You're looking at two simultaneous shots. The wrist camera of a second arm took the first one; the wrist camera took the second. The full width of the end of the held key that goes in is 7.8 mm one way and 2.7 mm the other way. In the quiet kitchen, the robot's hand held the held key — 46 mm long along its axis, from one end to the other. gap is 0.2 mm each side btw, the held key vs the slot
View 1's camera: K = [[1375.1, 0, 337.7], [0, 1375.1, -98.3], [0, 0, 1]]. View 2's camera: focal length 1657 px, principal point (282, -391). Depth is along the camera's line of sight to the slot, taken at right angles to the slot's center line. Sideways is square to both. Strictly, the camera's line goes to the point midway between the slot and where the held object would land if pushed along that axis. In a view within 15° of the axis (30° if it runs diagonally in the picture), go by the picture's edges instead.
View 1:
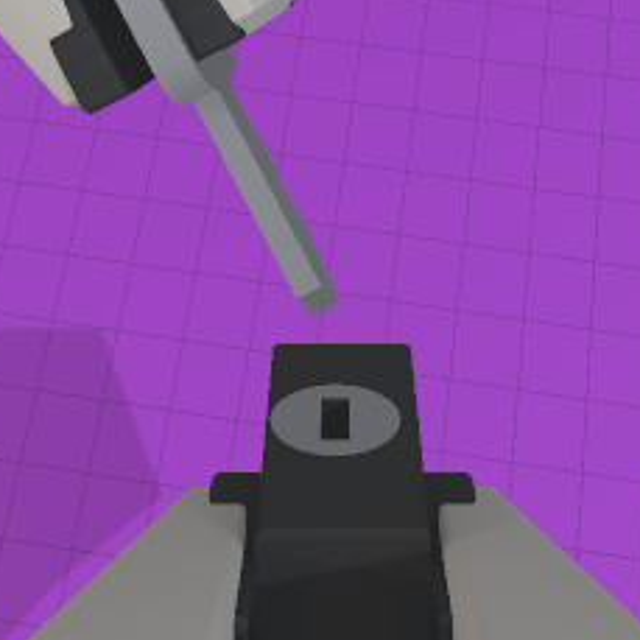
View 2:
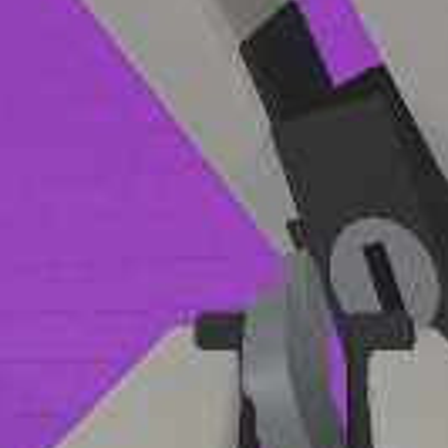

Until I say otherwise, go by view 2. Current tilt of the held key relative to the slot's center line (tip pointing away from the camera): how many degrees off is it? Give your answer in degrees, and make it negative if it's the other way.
23
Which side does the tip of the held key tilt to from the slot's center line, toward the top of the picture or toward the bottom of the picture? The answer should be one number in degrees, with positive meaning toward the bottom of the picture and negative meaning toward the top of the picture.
-18
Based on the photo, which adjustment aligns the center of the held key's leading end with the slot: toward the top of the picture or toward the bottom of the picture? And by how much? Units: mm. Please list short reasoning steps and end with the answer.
Tip at (306, 276), slot at (383, 278)
Gap along the axis ≈ 15.7 mm
Pushed straight in, it lands at (372, 225)
Its miss has a component of 48.7 px toward the top of the picture
Scale that way ≈ 9.28 px/mm
Offset = 48.7 / 9.28 = 5.2 mm
=> Down, 5.2 mm
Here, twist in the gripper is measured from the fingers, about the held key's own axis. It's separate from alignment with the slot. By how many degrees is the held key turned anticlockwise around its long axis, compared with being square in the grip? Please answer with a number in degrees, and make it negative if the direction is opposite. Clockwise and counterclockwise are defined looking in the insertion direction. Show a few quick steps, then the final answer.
Across its tip, its midline runs from (294, 281) to (318, 272)
Square in the fingers, that would run from (293, 276) to (319, 276)
So it's rolled about 20° anticlockwise
=> 20
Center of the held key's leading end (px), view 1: (326, 306)
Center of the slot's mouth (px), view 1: (335, 418)
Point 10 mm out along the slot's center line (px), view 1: (335, 330)
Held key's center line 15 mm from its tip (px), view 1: (256, 173)
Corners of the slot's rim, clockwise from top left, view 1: (321, 398), (349, 398), (350, 440), (320, 440)
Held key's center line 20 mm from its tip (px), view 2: (307, 361)
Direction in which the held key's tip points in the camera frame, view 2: [0.01, 0.01, 1.00]
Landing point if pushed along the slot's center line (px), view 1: (326, 450)
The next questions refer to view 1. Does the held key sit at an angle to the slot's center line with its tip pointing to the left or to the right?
Right
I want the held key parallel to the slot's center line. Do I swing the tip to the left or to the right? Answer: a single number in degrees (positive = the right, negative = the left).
-28
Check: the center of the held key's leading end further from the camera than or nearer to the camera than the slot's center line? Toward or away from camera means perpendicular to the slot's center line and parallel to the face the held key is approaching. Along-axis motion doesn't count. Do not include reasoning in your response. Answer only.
Nearer
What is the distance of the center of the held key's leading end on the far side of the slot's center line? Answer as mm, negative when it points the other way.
-6.0
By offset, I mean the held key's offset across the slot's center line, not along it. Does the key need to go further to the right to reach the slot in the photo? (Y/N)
Y
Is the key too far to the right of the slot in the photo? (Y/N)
N
